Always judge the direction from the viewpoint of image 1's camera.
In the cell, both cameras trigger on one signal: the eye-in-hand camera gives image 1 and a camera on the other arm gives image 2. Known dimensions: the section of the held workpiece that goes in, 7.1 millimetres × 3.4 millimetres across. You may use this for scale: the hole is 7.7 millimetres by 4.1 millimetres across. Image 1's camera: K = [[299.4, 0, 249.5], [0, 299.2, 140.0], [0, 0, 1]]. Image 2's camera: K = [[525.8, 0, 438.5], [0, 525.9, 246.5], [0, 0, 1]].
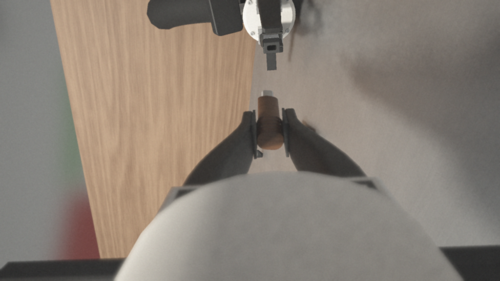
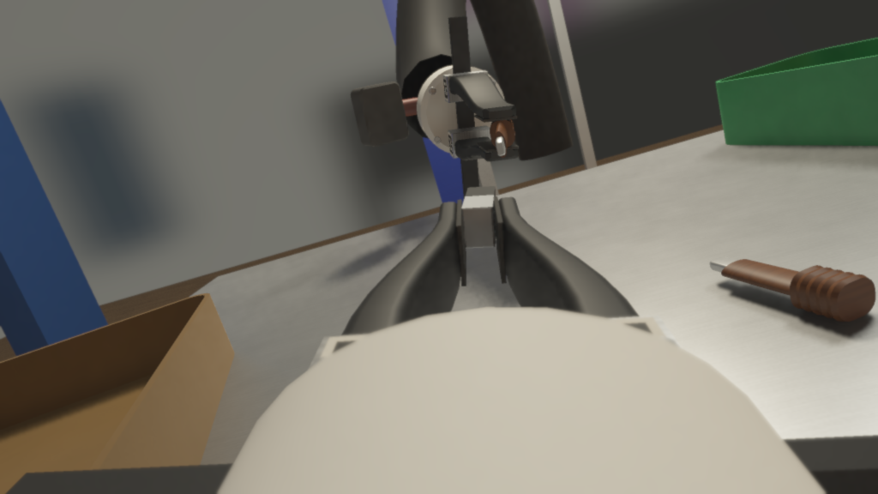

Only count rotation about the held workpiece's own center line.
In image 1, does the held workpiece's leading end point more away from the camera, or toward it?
Away

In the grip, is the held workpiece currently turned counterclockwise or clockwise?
Clockwise

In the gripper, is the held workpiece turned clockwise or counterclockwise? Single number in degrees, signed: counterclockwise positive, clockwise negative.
-9
